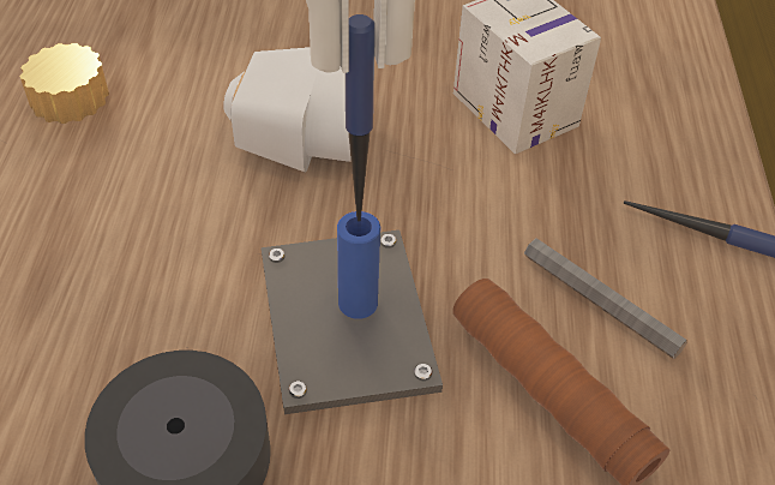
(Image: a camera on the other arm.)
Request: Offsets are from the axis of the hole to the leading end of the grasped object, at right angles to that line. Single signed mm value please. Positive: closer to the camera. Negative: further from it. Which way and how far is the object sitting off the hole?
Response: 3

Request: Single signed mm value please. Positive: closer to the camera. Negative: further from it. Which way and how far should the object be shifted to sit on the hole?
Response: -3
